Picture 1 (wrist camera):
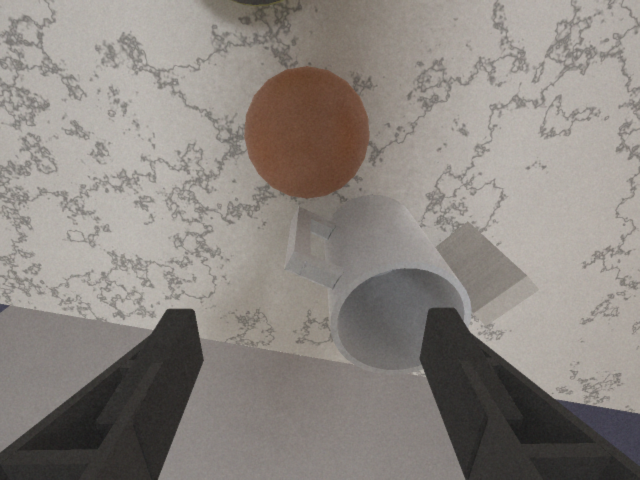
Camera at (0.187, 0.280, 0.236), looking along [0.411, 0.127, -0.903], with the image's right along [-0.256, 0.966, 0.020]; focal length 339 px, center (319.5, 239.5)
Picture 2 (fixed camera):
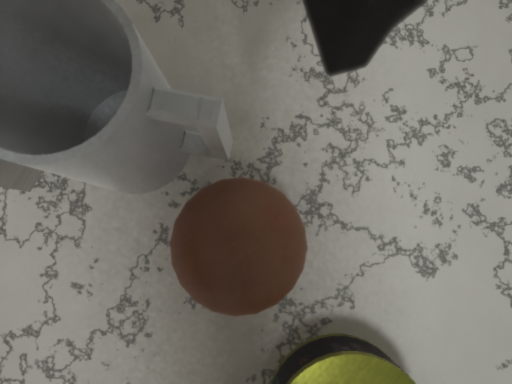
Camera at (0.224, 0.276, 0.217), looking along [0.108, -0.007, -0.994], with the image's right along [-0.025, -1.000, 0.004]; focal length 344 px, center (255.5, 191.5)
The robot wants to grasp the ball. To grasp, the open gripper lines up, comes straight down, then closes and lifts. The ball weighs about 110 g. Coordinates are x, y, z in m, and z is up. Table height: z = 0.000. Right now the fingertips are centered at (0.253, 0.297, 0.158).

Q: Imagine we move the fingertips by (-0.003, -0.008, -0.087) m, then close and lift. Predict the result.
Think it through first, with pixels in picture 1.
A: Open fingertips: (236, 212) and (362, 213)
Their height above the table: 0.071 m
Way in: clear.
Between the pads: nothing. They close 0.011 m short of it.
Answer: The fingers miss it, and close on air.
